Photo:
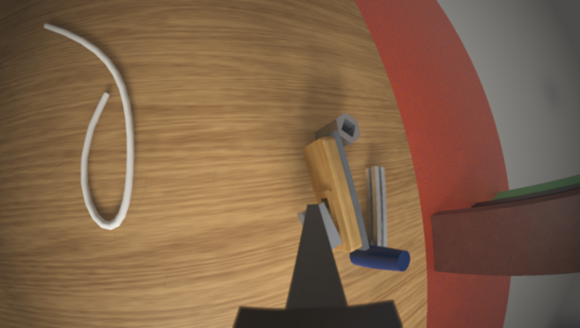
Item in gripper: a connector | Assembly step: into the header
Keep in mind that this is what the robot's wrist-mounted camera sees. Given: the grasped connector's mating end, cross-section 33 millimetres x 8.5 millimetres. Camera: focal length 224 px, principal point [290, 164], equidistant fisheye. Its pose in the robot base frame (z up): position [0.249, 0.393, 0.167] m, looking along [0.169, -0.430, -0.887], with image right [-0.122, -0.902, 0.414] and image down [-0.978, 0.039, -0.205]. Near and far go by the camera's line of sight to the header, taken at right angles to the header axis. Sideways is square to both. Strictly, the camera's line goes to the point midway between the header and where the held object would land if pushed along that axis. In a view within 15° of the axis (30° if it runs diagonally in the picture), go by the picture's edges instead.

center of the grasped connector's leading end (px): [330, 222]
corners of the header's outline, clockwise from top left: [320, 198], [327, 197], [337, 239], [331, 238]
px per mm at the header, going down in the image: 1.3
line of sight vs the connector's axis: 60 degrees
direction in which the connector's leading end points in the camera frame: [0.82, -0.34, 0.46]
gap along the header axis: 5.4 mm
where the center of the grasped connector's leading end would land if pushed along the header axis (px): [336, 220]
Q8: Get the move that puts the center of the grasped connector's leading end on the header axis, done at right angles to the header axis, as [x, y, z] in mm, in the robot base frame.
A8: [1.2, 0.2, -8.3]
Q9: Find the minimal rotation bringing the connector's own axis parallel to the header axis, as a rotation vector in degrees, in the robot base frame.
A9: [0, 0, -9]
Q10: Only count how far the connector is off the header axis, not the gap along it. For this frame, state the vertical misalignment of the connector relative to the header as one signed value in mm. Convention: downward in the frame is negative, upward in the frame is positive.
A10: -3.1 mm
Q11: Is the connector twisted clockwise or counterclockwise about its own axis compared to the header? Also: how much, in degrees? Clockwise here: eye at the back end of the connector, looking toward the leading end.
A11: counterclockwise, 5 degrees
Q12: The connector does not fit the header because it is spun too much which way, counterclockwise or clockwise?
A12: counterclockwise
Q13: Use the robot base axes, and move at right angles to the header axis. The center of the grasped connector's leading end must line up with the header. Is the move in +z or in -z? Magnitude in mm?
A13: -z, 8.3 mm
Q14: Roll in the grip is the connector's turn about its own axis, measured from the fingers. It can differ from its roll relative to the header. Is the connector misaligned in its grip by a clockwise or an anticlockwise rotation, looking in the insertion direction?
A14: Anticlockwise
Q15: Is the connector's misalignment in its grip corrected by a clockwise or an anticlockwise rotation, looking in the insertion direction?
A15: Clockwise
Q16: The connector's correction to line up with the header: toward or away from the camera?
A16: Away
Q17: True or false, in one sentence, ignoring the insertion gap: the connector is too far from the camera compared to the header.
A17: False, it is not too far from the camera.
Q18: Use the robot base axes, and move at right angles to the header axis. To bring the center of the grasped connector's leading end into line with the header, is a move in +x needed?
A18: yes
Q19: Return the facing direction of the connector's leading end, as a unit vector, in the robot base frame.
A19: [0.31, -0.95, 0.00]
